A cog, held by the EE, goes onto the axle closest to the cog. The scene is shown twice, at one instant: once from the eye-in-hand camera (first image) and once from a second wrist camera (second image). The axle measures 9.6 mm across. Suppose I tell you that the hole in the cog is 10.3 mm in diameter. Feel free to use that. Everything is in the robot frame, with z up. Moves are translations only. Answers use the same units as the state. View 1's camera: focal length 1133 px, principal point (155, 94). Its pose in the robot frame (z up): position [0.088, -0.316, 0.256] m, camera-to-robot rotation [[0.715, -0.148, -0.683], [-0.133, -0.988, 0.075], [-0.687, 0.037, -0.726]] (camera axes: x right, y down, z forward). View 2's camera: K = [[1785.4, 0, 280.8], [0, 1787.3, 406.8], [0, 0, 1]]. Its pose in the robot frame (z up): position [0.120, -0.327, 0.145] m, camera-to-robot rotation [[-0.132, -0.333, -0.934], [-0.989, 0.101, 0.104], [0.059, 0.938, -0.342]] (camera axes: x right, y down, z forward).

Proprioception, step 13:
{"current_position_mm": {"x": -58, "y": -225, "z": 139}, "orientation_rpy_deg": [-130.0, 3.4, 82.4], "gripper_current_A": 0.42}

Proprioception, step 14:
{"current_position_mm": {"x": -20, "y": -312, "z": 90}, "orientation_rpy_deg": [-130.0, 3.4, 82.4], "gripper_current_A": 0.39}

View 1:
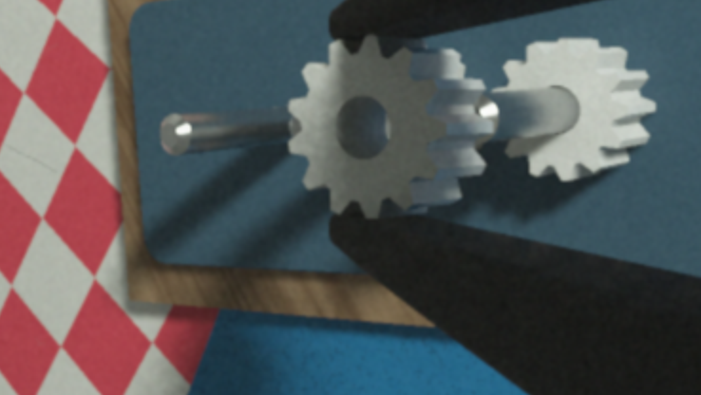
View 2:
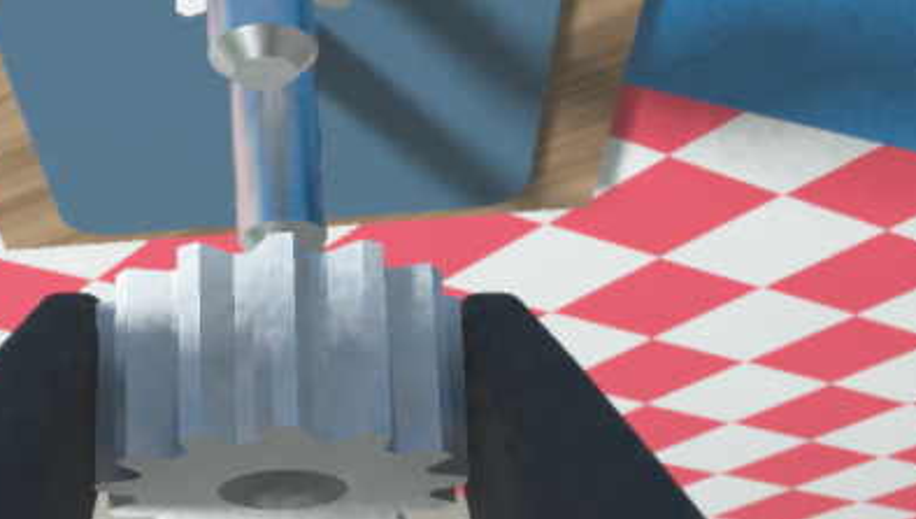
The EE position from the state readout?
{"x": -20, "y": -312, "z": 90}
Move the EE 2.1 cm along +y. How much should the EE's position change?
{"x": 0, "y": 21, "z": 0}
